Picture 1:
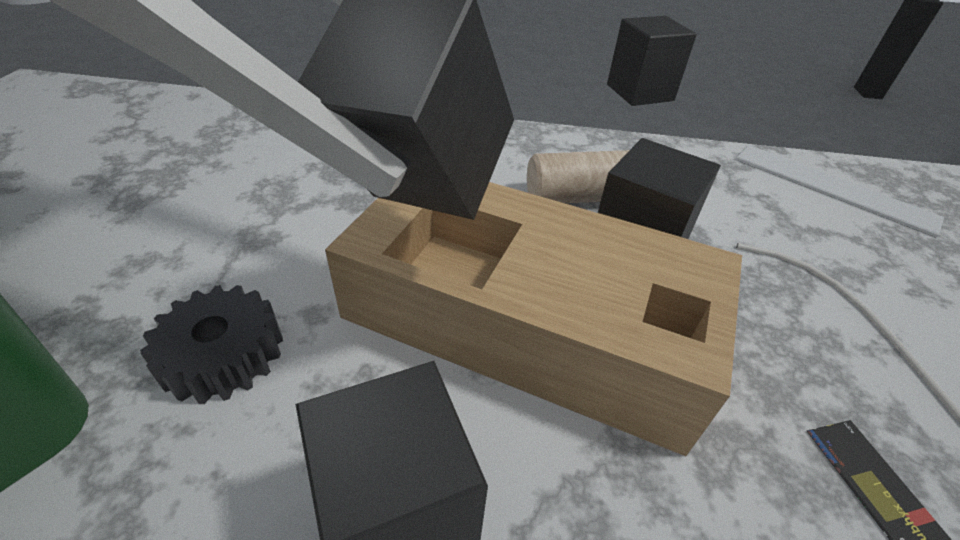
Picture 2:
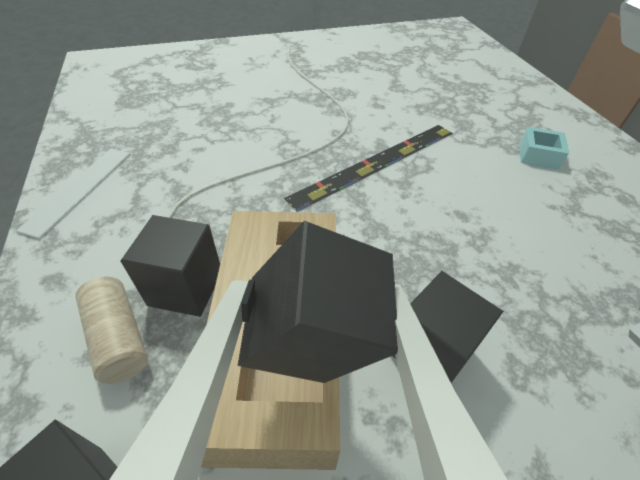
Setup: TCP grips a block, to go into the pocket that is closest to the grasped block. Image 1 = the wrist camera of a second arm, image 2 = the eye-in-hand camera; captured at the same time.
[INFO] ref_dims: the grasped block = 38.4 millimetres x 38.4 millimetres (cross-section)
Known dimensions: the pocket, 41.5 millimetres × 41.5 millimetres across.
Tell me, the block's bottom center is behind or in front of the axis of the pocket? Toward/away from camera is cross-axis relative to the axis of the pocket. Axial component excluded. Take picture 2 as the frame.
In front

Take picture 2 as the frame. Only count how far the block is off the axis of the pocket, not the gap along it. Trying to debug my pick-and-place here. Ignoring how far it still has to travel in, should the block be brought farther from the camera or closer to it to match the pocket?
Farther

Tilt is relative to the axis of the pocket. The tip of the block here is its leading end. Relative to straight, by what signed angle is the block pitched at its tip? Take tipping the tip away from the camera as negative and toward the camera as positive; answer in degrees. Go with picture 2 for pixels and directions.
-13°

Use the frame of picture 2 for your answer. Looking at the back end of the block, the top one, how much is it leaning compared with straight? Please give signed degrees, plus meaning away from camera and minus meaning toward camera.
-13°

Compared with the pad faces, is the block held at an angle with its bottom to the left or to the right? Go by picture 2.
Left

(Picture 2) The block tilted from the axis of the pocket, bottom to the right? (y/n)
No

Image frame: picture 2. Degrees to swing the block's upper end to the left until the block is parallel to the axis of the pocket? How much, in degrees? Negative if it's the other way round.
27

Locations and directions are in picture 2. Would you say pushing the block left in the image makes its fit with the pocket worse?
No

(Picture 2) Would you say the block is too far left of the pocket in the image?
No

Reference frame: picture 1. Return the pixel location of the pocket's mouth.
[455, 238]

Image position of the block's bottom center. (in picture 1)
[444, 160]

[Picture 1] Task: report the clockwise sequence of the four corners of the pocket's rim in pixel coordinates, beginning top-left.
[432, 196], [522, 224], [482, 289], [381, 254]

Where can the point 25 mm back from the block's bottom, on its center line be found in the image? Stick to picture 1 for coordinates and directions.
[416, 113]

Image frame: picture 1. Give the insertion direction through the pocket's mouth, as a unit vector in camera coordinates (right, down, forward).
[-0.05, 0.72, 0.69]

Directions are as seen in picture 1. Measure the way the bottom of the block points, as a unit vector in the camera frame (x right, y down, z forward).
[0.26, 0.36, 0.89]

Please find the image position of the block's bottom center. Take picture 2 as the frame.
[286, 329]

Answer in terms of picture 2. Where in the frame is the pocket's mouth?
[283, 359]

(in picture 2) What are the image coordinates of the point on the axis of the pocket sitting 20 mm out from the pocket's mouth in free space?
[281, 341]

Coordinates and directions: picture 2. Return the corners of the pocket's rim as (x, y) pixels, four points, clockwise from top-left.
[247, 321], [324, 323], [323, 402], [235, 400]

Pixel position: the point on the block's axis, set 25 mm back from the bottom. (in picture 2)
[314, 309]

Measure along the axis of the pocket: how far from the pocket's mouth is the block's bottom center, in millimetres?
36 mm

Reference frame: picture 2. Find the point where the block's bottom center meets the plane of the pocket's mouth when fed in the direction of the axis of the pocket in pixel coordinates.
[289, 365]

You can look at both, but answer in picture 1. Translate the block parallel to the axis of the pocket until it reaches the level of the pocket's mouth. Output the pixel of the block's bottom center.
[444, 241]

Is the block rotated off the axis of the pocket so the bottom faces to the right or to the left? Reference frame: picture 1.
Right

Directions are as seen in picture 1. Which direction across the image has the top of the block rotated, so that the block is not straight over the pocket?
Left
